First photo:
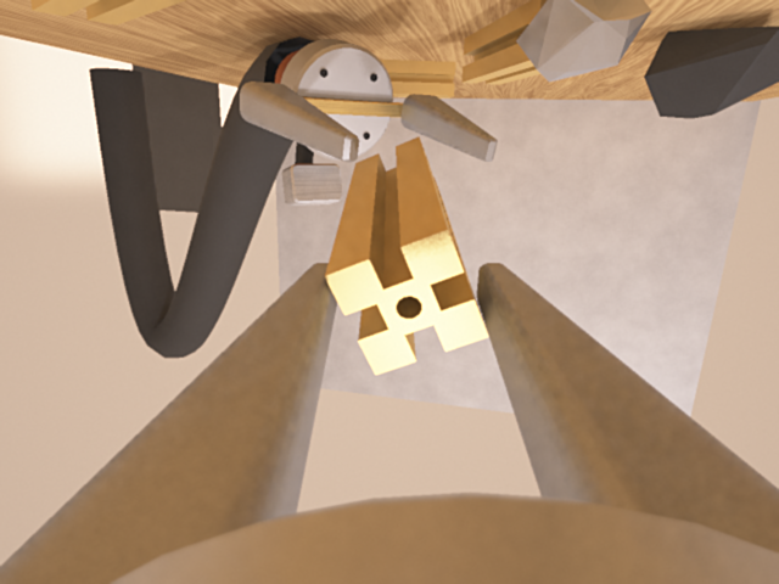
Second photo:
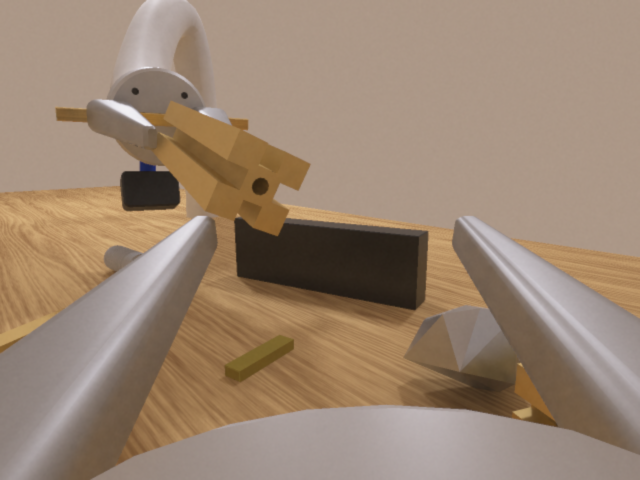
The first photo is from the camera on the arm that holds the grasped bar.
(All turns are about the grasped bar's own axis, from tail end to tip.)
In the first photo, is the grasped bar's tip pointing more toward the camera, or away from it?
Away

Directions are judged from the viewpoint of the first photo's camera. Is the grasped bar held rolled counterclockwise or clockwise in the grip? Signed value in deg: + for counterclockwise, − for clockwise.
22
